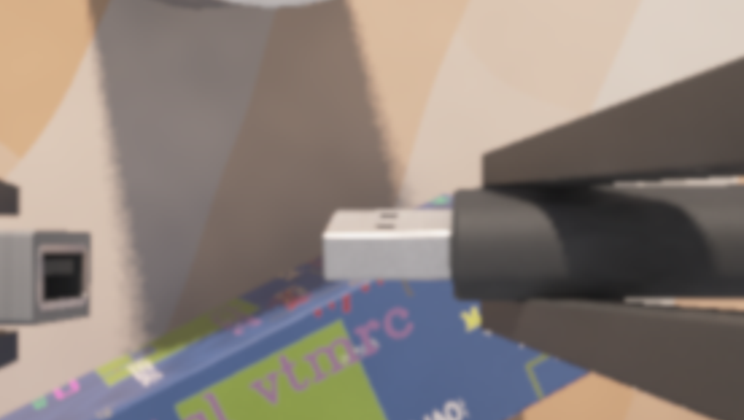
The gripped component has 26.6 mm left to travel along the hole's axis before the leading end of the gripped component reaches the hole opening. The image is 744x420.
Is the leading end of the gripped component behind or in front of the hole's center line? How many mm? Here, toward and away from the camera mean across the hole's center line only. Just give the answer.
1.4 mm behind

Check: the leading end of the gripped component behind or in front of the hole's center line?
Behind

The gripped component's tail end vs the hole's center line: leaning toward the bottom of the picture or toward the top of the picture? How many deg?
1.2 degrees up

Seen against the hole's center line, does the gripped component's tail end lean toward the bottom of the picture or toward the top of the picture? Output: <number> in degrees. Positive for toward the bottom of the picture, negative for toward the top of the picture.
-1.2

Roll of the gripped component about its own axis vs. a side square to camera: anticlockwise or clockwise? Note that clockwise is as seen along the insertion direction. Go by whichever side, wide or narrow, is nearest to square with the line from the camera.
Anticlockwise

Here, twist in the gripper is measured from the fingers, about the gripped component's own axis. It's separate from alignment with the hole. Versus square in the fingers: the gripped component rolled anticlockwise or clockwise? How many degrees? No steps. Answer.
11.9 degrees anticlockwise

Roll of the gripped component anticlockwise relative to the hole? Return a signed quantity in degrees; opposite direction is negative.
11.9

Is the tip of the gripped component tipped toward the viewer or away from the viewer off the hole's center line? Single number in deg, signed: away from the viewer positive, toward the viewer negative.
-3.0
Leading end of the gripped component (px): [329, 244]
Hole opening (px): [63, 276]
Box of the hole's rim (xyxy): [40, 251, 84, 303]
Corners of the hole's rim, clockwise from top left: [40, 252], [84, 251], [84, 297], [40, 303]
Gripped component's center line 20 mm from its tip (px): [536, 242]
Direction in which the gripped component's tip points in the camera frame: [-0.99, 0.01, 0.11]
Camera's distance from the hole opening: 14.0 cm
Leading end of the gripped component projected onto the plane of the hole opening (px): [68, 242]
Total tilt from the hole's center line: 3.2 degrees
